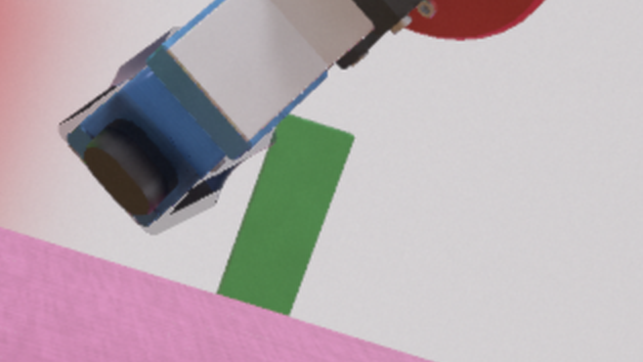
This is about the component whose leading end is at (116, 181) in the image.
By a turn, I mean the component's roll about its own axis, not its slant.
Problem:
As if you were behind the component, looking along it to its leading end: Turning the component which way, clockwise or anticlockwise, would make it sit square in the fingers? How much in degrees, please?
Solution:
Clockwise, 4.6°
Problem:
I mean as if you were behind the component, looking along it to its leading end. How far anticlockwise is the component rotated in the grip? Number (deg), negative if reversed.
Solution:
4.6
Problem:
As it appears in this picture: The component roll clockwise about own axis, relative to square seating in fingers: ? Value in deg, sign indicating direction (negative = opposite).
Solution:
4.6
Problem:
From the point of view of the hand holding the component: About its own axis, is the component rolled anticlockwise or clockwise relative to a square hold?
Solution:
Anticlockwise
